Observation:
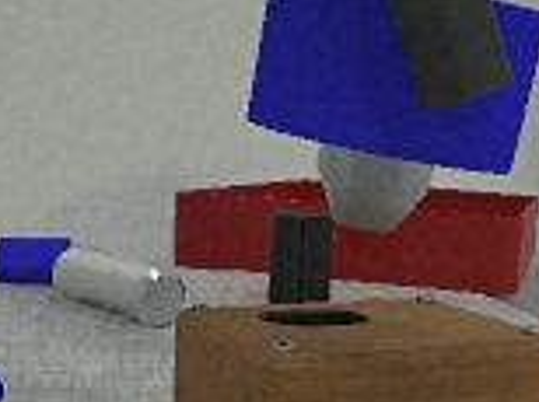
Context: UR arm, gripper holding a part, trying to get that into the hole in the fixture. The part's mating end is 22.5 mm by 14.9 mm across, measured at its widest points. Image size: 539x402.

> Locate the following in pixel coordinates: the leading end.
(363, 223)
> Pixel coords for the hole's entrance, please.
(315, 317)
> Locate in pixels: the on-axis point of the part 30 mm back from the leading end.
(394, 76)
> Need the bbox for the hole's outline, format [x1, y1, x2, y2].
[262, 310, 366, 325]
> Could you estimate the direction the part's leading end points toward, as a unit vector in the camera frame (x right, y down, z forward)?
[-0.19, 0.90, 0.39]
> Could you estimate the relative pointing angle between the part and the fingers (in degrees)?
28.8°
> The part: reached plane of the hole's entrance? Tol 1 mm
no
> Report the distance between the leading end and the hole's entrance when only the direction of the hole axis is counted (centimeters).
2.17 cm
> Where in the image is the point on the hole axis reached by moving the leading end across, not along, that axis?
(320, 216)
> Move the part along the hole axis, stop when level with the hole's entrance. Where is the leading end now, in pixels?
(356, 330)
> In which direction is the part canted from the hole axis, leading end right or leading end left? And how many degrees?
left, 7.7°
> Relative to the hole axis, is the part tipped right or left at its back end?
right
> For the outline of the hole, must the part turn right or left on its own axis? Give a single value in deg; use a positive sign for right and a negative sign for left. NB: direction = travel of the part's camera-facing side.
30.0
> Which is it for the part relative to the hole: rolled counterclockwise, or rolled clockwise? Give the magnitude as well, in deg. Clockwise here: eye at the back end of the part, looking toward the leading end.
clockwise, 30.0°
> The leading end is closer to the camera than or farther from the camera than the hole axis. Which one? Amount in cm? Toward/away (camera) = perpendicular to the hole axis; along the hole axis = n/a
Hard to tell from this view: somewhere between 2.10 cm closer and 0.40 cm closer. A closer look or another angle would help.
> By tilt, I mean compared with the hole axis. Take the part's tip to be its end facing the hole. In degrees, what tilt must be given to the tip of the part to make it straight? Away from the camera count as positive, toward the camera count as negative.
-12.9°
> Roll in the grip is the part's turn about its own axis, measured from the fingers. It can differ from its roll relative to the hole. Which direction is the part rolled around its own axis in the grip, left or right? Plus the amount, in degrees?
left, 30.1°
